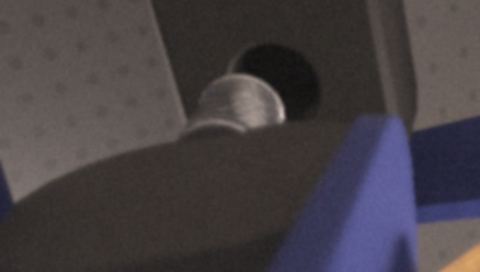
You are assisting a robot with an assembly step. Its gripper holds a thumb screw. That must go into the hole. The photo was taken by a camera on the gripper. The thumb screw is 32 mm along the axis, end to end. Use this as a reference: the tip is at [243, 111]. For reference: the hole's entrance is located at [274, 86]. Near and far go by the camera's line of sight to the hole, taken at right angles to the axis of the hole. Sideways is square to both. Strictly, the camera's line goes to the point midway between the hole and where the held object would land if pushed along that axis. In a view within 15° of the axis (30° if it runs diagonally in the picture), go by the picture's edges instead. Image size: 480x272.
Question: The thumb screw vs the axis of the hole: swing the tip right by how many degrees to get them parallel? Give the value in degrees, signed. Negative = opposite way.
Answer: 3

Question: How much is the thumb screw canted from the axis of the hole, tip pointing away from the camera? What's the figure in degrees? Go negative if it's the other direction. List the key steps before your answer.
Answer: Tip at [243, 111]
20 mm back along its center line: [199, 208]
If it were straight, that would be at [177, 216]
The difference has a component of 16.6 px toward the camera
At about 10.53 px/mm, that's 16.6 / 10.53 = 1.6 mm
Its back end leans asin(1.6 / 20) = 5° that way, so its tip points away from the camera
Answer: 5

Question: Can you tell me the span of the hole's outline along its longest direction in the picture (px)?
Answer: 91 px

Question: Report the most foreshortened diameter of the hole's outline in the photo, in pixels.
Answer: 78 px

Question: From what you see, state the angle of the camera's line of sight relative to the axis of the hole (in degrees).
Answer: 27°

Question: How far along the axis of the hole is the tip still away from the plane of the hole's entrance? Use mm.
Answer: 7.5 mm

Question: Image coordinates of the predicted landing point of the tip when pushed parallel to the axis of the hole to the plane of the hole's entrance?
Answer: [261, 81]

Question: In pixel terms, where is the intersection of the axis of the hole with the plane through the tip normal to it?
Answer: [256, 117]
